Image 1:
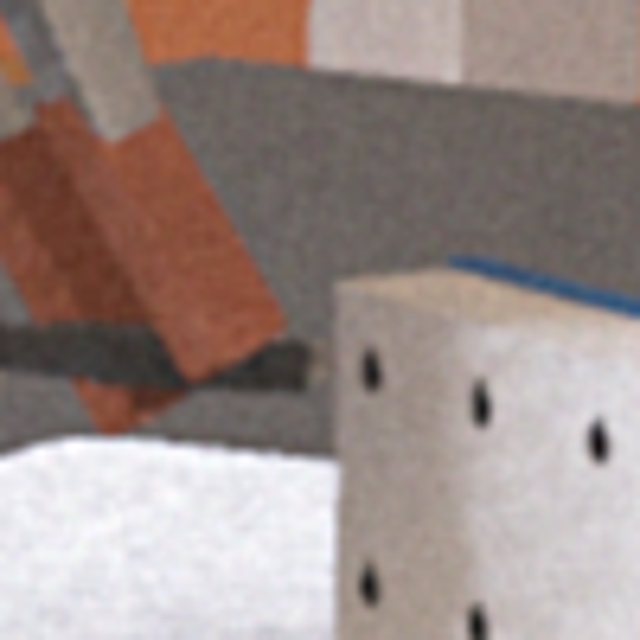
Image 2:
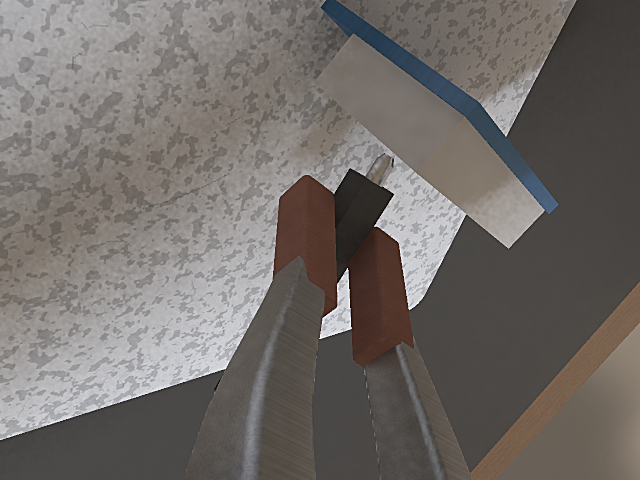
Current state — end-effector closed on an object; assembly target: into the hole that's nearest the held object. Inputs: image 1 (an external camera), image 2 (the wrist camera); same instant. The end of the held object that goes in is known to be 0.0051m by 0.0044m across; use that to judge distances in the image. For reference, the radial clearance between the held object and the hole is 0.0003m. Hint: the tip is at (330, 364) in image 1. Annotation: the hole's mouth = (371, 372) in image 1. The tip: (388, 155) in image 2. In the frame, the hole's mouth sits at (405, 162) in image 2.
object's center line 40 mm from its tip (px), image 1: (56, 351)
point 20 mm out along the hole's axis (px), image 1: (228, 388)
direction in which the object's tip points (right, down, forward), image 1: [0.83, -0.03, 0.55]
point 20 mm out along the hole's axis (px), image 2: (354, 221)
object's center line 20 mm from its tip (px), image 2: (346, 223)
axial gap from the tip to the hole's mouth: 1 mm
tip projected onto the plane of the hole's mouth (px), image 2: (392, 151)
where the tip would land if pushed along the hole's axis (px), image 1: (339, 363)

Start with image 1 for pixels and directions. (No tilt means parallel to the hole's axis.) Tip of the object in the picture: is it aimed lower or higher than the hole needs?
lower

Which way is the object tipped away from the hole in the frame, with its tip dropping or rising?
dropping

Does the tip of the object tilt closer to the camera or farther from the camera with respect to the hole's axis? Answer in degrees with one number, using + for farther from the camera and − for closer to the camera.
5.5

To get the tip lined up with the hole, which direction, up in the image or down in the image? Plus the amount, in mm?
down, 2 mm

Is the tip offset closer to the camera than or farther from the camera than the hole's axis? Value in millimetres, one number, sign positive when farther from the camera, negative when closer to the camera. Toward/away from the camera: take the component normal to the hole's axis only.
7

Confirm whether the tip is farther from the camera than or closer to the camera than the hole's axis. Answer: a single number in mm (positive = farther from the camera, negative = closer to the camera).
7
